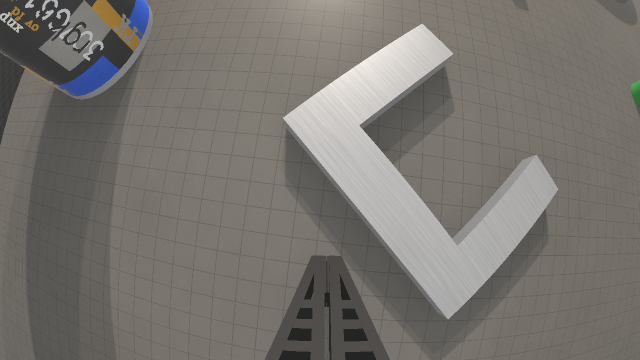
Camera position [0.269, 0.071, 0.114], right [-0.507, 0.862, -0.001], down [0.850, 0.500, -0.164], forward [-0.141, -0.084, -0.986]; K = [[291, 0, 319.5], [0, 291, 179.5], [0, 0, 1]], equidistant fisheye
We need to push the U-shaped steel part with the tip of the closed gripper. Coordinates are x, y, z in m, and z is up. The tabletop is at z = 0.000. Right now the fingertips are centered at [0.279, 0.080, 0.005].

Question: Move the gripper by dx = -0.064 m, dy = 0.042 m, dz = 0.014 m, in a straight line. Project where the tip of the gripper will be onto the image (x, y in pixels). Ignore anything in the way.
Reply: [503, 168]

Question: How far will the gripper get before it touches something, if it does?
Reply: About 0.016 m

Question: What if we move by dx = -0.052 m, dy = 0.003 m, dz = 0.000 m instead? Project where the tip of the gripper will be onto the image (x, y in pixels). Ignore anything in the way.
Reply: [398, 150]

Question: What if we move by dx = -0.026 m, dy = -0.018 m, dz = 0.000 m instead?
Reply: [319, 178]

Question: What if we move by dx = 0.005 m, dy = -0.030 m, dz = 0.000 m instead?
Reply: [250, 232]

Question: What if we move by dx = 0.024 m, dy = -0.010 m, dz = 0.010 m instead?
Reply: [267, 310]
